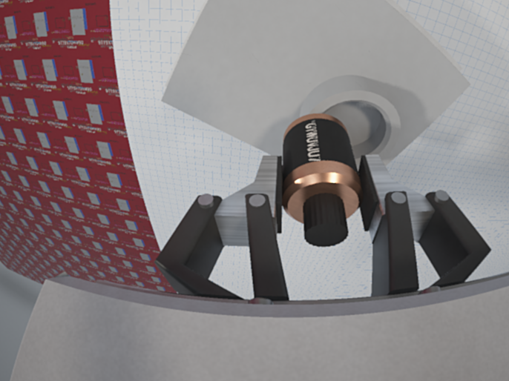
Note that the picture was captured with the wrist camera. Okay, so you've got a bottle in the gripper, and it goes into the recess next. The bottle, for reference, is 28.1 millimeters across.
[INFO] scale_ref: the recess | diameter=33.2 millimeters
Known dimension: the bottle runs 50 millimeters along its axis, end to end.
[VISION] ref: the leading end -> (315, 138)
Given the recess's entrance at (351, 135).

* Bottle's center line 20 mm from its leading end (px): (319, 170)
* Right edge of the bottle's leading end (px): (342, 132)
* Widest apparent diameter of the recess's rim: 73 px
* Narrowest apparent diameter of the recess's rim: 57 px
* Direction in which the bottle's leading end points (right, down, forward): [0.01, -0.65, 0.76]
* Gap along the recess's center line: 3 mm
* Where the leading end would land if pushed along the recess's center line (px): (315, 133)
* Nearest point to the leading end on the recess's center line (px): (353, 139)
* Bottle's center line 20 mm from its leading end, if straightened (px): (319, 170)
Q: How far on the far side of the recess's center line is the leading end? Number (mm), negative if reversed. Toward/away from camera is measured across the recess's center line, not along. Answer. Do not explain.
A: -5
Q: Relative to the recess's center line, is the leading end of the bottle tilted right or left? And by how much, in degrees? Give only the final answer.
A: 0°
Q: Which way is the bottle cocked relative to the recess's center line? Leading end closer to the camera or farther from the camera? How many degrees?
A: 0°
